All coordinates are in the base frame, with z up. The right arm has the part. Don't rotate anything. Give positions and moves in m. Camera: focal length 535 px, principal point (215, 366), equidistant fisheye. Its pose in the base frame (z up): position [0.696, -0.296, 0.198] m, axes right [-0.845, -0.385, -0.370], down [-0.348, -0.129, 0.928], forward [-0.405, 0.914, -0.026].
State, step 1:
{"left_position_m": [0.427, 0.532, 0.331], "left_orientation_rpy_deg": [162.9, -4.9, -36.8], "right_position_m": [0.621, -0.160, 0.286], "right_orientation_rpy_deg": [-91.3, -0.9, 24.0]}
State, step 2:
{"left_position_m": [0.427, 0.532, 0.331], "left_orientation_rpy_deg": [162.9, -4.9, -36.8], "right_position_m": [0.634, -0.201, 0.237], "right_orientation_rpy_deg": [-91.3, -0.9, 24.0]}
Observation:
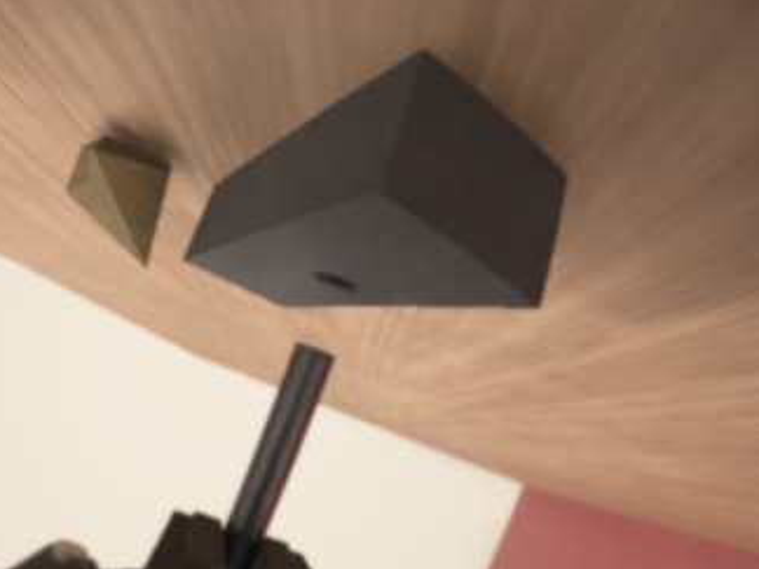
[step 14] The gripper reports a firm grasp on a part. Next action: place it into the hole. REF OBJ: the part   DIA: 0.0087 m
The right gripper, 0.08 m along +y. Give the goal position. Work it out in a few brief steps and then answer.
Now at [0.634, -0.201, 0.237]
Move by [0.000, 0.080, 0.000]
x: 0.634 + 0.000 = 0.634
y: -0.201 + 0.080 = -0.121
z: 0.237 + 0.000 = 0.237
Answer: [0.634, -0.121, 0.237]
